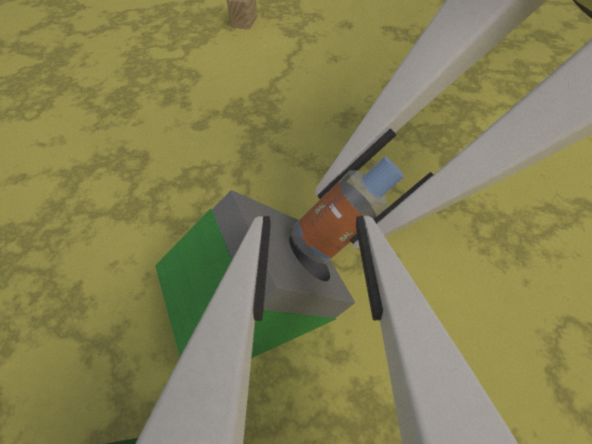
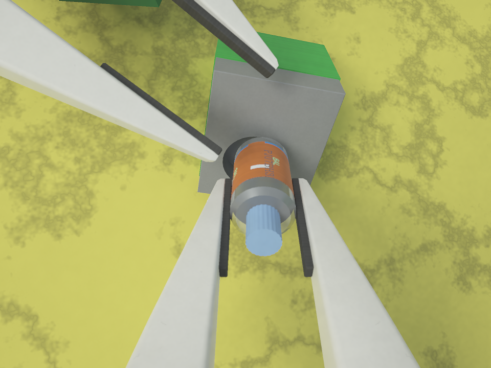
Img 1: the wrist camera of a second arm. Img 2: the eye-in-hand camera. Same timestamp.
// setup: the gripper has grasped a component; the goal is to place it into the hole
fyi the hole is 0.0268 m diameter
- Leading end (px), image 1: [307, 246]
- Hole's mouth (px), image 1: [310, 257]
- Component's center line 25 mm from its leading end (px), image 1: [346, 210]
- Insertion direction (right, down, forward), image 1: [-0.70, 0.64, 0.32]
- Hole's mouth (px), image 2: [253, 162]
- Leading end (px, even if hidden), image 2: [261, 158]
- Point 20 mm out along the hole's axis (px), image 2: [253, 192]
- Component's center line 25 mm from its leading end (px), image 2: [262, 192]
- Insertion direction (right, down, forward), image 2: [0.00, -0.63, 0.77]
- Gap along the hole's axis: 3.7 mm
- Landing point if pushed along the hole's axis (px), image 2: [260, 153]
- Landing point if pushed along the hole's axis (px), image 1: [301, 251]
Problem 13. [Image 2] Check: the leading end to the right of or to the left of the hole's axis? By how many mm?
3.5 mm right
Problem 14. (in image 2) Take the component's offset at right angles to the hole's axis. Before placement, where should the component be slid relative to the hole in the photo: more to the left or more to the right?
It should be slid more to the left.
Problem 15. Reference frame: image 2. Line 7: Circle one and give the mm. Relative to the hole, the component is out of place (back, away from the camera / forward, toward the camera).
Forward, toward the camera, 4.6 mm
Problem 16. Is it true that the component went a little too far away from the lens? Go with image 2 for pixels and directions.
No
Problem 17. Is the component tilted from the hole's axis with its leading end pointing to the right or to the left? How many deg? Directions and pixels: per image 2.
1° right
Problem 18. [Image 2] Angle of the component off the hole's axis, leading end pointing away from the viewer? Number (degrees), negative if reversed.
6
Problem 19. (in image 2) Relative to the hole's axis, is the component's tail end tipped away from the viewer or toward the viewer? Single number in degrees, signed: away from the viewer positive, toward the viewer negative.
-6
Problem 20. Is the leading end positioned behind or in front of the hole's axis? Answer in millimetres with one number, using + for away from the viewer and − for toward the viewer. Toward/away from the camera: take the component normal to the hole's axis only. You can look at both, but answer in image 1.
-3.4
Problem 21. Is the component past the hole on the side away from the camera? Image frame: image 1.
No
